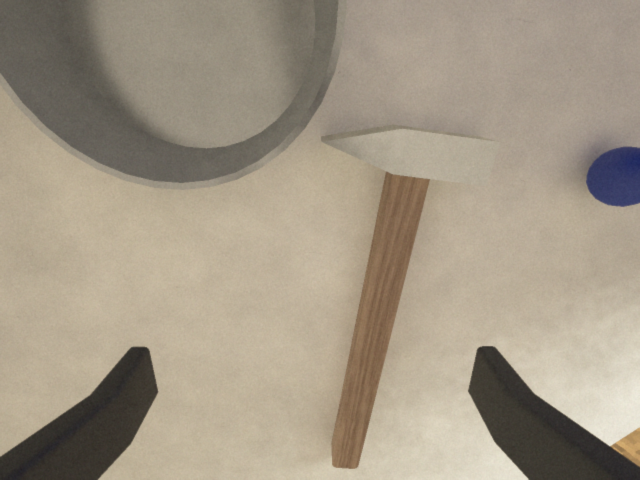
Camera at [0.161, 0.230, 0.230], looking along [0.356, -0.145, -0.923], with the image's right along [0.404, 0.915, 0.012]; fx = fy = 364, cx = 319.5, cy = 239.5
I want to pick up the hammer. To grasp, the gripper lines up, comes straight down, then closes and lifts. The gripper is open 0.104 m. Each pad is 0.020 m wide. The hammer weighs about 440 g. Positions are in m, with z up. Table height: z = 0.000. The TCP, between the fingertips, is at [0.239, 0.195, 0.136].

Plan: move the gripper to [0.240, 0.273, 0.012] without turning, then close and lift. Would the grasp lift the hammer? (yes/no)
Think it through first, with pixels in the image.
Open fingertips: [345, 185] and [514, 186]
Their height above the table: 0.012 m
Way in: clear.
The fingers overlap it by 0.013 m from their tips.
Width at the pads: 0.055 m
Once gripped, the pads press on it about 5° from head-on.
Weight: about 440 g
Center of mass: [410, 185], 0.010 m horizontally from the middle of where it's gripped
The pads can hold that.
Answer: yes

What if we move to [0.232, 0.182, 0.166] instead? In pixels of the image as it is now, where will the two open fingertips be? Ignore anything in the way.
[42, 455] and [460, 452]

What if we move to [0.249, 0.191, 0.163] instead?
[123, 475] and [507, 472]

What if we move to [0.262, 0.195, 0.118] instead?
[205, 379] and [468, 378]

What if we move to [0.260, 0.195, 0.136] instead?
[189, 412] and [486, 411]

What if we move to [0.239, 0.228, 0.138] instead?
[240, 341] and [575, 341]

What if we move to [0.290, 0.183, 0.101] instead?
[222, 403] and [443, 402]

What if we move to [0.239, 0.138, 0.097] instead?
[81, 349] and [313, 349]
